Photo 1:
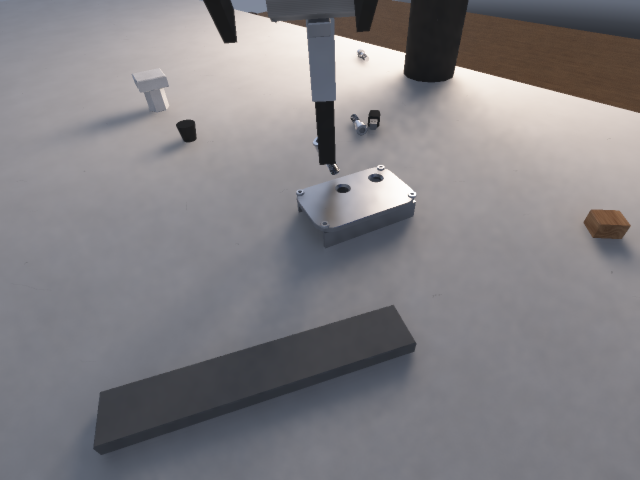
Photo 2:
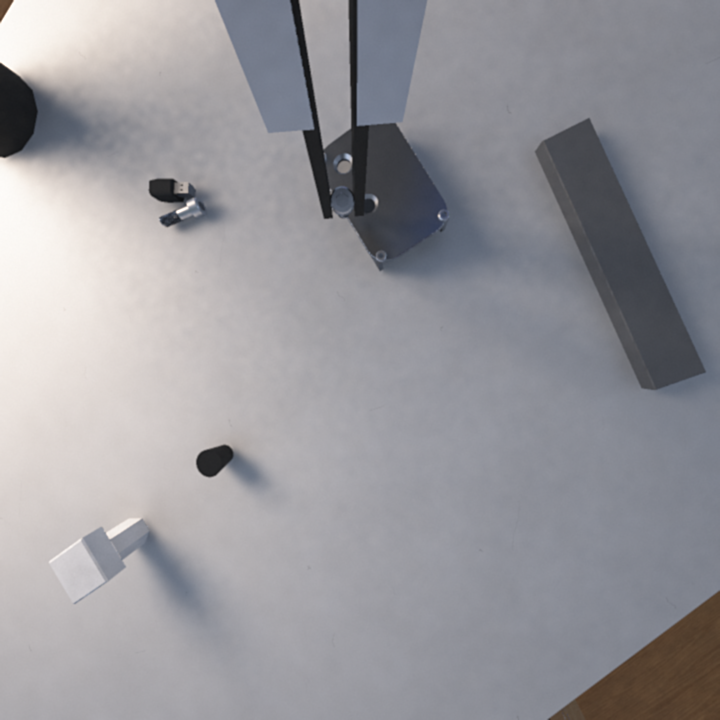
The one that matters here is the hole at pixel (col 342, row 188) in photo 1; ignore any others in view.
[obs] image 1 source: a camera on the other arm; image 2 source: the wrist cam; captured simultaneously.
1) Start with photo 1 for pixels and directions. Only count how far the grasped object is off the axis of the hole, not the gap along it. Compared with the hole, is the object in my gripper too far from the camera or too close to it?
It's too far from the camera.

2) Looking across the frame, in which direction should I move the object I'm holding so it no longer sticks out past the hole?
To the right.

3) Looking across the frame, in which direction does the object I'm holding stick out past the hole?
To the left.

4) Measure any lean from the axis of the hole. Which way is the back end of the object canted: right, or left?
It's canted left.

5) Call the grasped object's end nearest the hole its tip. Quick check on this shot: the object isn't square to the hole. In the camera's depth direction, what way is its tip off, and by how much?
Away from the camera, 9°

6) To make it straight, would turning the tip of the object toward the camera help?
Yes

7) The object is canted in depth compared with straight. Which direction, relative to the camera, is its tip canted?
Away from the camera
